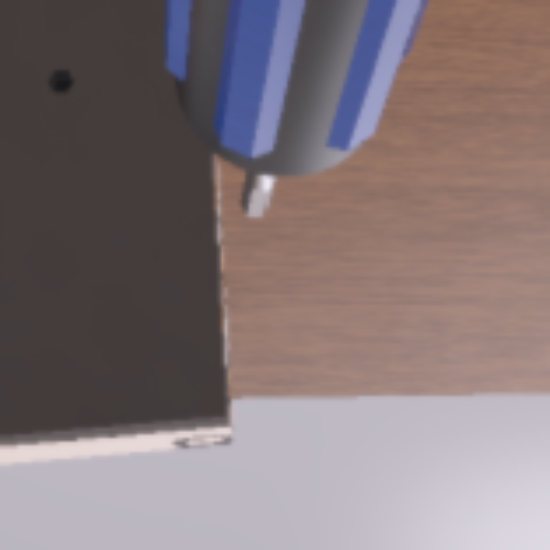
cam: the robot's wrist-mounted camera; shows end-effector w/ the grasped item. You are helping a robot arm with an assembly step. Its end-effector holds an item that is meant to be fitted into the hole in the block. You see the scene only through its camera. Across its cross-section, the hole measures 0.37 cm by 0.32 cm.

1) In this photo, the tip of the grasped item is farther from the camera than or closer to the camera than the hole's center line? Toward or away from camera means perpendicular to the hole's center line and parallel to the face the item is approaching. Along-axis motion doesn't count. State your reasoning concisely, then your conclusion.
Tip at (254, 205), hole at (61, 81)
Gap along the axis ≈ 24.9 mm
Pushed straight in, it lands at (262, 266)
Its miss has a component of 233.9 px closer to the camera
Scale that way ≈ 7.23 px/mm
Offset = 233.9 / 7.23 = 32.4 mm
=> closer

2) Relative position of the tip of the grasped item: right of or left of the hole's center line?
right

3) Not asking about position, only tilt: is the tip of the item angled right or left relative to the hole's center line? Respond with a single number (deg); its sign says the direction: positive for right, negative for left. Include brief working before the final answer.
Tip at (254, 205)
50 mm back along its center line: (289, 34)
If it were straight, that would be at (232, 33)
The difference has a component of 54.9 px right
At about 10.88 px/mm, that's 54.9 / 10.88 = 5.0 mm
Its tail end leans asin(5.0 / 50) = 6° that way, so its tip points left
=> -6

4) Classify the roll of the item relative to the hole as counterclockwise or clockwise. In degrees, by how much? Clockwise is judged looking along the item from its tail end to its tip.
Hard to tell from this view: probably between 26° clockwise and 10° counterclockwise. I'd look again from closer, or from another side.
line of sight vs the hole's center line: 23°
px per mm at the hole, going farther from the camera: 6.8
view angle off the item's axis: 18°
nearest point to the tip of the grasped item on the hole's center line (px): (34, 6)
